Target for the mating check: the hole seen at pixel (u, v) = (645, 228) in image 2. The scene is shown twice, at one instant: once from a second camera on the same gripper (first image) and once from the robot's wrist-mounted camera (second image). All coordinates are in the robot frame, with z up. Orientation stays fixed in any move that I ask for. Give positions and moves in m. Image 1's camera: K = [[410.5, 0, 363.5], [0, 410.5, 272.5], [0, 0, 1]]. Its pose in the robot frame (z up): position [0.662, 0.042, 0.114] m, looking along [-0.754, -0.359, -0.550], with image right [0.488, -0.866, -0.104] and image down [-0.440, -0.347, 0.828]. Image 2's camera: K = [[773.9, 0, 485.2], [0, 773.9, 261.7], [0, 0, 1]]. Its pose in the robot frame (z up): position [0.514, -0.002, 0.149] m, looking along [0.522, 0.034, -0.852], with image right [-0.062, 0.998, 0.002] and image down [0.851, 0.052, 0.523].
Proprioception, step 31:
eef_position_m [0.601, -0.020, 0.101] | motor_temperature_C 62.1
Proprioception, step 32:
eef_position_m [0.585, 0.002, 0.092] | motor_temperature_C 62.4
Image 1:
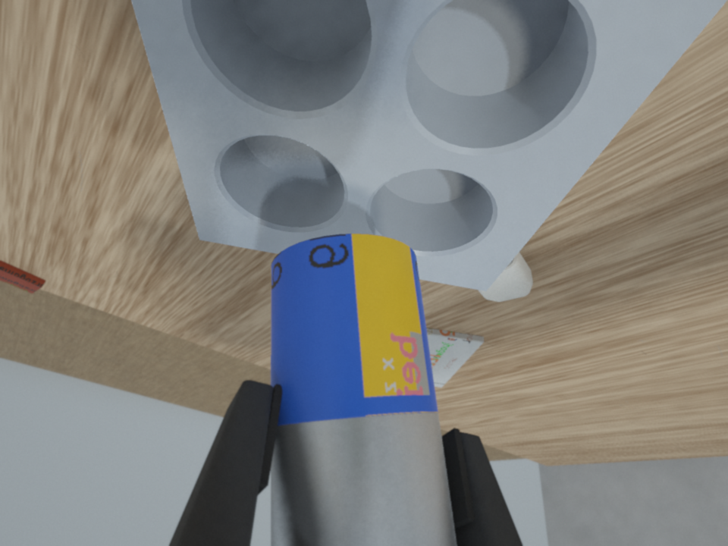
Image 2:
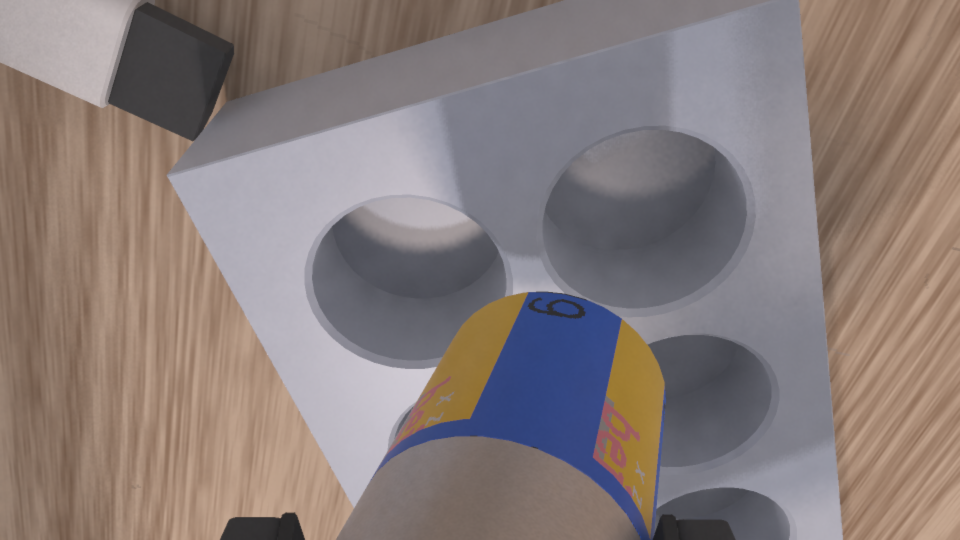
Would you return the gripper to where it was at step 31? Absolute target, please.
[0.601, -0.020, 0.101]

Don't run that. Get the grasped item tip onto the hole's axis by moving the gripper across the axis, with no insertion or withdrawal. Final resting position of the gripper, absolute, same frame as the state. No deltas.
[0.571, 0.018, 0.092]
